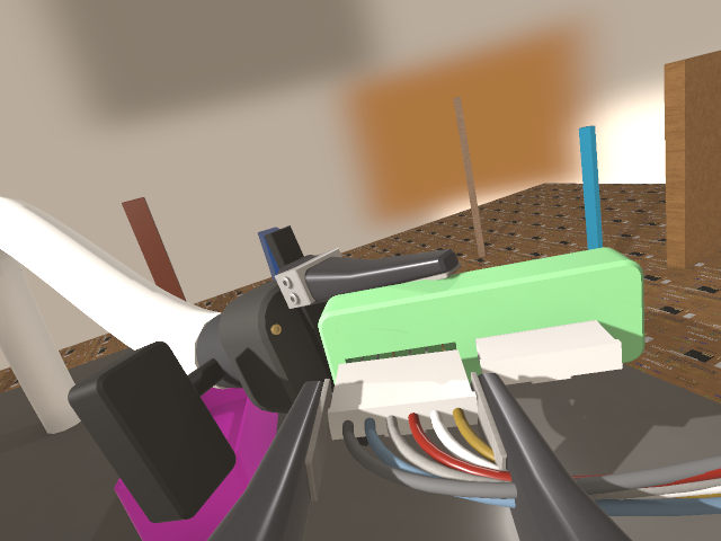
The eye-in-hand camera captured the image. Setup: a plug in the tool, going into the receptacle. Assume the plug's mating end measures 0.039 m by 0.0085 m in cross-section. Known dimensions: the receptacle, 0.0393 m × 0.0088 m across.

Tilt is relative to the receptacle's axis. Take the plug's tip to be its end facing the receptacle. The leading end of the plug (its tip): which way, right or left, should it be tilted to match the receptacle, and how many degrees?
Right, 2.8°
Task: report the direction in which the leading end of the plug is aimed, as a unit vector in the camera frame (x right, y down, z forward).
[0.03, -0.32, 0.95]
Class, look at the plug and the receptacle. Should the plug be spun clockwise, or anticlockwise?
anticlockwise
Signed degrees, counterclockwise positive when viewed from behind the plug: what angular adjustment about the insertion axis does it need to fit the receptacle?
+3.6
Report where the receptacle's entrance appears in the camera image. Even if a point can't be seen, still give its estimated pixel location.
(401, 361)
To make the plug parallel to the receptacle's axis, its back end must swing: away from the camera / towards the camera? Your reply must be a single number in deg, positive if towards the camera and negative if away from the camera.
-0.6
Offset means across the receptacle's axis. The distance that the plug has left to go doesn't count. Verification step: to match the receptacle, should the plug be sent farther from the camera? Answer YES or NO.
YES
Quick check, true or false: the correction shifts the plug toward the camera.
False
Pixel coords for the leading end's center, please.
(399, 367)
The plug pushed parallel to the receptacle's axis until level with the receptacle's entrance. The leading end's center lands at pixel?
(399, 354)
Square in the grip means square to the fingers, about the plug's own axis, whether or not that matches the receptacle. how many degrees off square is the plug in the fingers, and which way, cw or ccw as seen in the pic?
4.8° ccw
